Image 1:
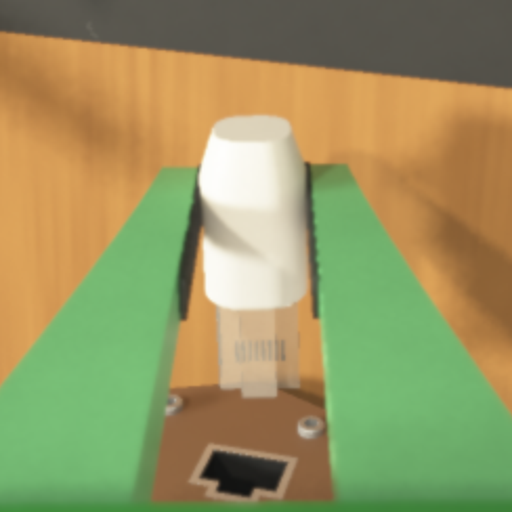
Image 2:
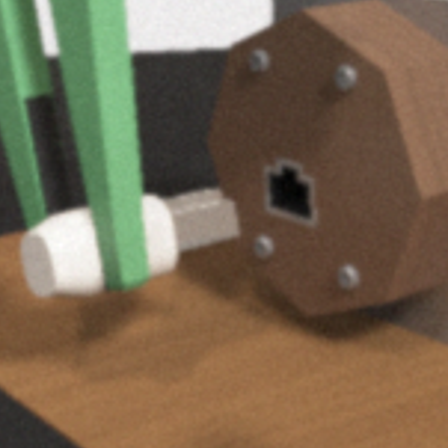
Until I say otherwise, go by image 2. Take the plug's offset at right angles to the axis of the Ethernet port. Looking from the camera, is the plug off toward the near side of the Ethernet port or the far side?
Far side

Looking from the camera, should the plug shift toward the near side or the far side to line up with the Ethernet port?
Near side

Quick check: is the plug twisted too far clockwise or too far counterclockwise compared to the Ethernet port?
counterclockwise

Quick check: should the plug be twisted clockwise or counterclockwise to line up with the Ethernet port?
clockwise

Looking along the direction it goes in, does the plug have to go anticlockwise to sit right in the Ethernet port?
No

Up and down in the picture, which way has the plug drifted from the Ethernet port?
Down

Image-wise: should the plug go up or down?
Up
